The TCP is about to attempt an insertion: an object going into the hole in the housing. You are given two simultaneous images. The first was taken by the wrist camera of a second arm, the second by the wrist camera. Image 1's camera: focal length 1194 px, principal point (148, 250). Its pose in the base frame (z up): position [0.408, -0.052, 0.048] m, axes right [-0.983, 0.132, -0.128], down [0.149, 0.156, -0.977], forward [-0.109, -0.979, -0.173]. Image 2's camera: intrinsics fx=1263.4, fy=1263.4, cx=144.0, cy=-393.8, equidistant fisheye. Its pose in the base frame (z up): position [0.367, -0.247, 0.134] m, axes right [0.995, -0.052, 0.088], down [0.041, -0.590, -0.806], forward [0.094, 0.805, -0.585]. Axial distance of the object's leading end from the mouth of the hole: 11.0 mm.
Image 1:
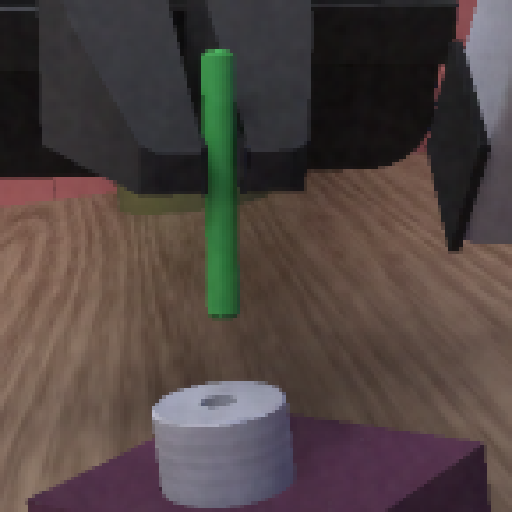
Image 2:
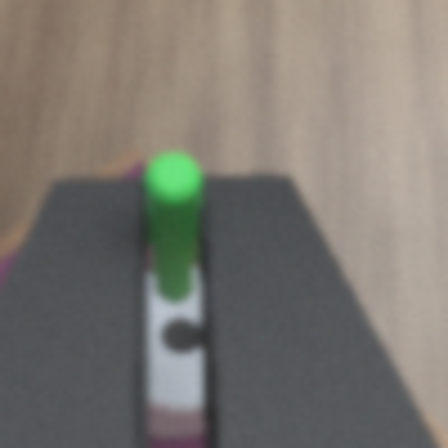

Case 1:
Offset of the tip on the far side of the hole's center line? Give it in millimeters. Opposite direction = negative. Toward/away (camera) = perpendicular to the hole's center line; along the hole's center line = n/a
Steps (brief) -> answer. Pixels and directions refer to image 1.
Image 1: tip at (224, 318), hole at (218, 401)
Image 2: tip at (174, 286), hole at (181, 335)
Let g be the gap along the axis, d the offset away from image 1's camera, and s the offset to the right in image 1
s ≈ 2.0 mm
In image 1 it looks 10.1 mm out along the axis: 0.95 g + 0.3 d = 10.1
In image 2 it looks 4.7 mm out along the axis: 0.37 g - 0.91 d - 0.17 s = 4.7
Solving: g = 11.0 mm, d = -1.1 mm
So: -1.1

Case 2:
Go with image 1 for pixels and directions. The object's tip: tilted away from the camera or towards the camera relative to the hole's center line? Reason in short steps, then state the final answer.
If it were straight, the object would be seen about 76° from end-on
It's seen about 85° from end-on
Its tail end leans 85 - 76 = 9° away from the camera, so its tip points towards the camera
So: Towards

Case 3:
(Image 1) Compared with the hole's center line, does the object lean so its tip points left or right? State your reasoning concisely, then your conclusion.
Tip at (224, 318)
30 mm back along its center line: (218, 77)
If it were straight, that would be at (194, 77)
The difference has a component of 23.8 px right
At about 8.19 px/mm, that's 23.8 / 8.19 = 2.9 mm
Its tail end leans asin(2.9 / 30) = 6° that way, so its tip points left
So: Left

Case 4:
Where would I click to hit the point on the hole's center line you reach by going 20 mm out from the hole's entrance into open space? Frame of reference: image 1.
(199, 247)

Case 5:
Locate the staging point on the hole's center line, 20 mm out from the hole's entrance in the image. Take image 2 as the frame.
(205, 262)

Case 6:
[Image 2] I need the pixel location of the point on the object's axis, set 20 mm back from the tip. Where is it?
(173, 226)

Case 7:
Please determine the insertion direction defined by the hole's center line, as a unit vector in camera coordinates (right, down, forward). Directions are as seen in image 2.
[-0.09, 0.81, 0.59]

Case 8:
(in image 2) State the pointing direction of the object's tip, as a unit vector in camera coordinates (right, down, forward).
[0.02, 0.72, 0.69]

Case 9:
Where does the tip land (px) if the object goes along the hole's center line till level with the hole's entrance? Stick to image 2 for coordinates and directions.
(163, 324)

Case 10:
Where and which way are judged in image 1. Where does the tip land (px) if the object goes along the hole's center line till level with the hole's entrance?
(234, 401)

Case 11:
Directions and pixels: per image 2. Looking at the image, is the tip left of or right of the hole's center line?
Left
